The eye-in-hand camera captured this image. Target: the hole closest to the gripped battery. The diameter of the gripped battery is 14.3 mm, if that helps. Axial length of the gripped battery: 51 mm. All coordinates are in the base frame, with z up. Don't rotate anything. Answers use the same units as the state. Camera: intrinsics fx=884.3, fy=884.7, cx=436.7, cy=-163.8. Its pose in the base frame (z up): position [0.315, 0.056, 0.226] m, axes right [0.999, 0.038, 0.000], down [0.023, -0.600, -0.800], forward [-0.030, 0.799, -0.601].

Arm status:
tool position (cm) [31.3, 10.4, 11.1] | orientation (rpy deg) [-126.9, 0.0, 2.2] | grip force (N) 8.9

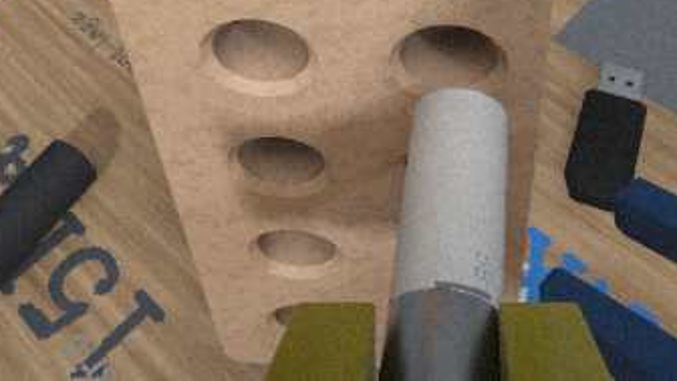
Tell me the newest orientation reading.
[-126.9, 0.0, 2.2]
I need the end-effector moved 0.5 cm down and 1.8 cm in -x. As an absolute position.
[29.5, 10.4, 10.6]
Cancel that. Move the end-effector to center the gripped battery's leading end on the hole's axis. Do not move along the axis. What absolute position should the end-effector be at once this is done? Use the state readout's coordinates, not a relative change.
[31.1, 10.4, 11.8]
